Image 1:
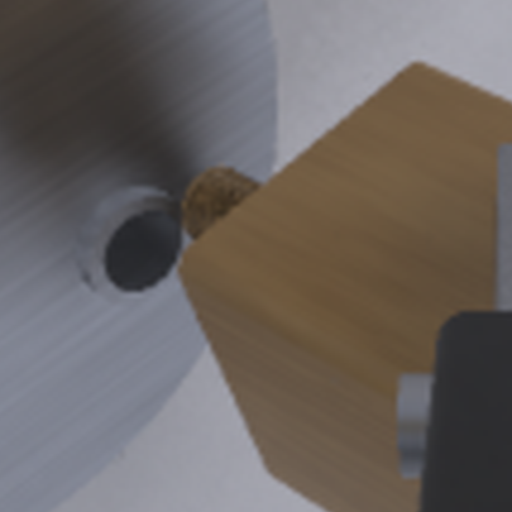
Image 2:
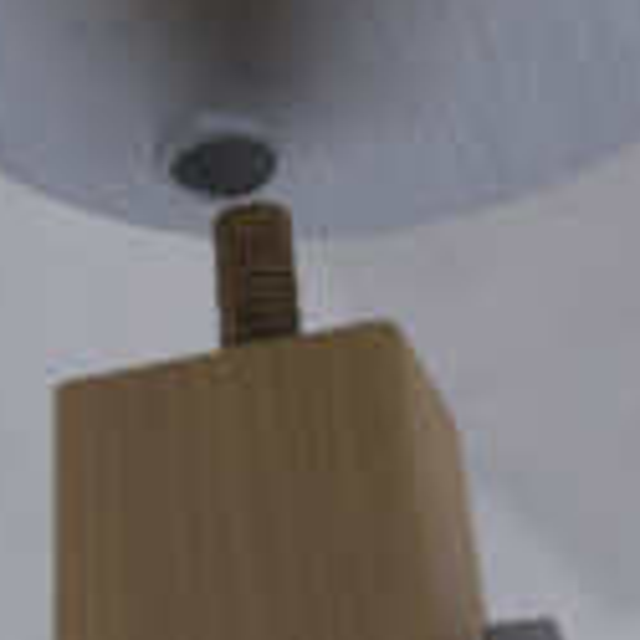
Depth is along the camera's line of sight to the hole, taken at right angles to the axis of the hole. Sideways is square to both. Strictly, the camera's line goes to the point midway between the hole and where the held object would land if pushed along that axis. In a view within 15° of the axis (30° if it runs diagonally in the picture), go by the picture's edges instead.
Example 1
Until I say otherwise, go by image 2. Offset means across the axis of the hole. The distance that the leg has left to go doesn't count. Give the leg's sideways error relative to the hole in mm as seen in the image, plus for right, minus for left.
+3.2 mm
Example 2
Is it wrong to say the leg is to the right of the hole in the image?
No
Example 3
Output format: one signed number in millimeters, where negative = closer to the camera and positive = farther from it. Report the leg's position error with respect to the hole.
7.2
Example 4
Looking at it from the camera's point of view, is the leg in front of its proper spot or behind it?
behind
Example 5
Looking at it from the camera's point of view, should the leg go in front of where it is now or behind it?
front
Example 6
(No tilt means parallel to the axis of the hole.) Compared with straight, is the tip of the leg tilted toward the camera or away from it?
The tip is tilted 5° toward the camera.
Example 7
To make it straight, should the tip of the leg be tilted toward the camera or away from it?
The tip should be tilted 5° away from the camera.
